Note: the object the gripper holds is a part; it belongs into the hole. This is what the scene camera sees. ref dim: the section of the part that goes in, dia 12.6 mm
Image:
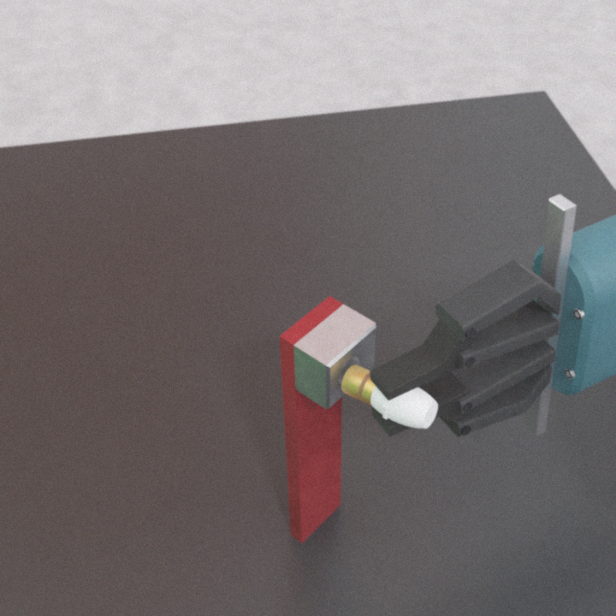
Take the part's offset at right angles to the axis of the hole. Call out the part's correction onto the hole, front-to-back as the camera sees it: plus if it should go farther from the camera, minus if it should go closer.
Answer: +1.9 mm
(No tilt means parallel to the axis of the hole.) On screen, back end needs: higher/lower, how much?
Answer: Lower, 7°
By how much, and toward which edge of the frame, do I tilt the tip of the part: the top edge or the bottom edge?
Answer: 7° toward the top edge
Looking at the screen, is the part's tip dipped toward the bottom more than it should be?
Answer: Yes
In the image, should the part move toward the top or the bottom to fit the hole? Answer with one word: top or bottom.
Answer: top
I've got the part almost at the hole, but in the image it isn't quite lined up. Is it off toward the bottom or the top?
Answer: bottom
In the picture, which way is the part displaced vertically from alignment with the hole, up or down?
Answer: Down
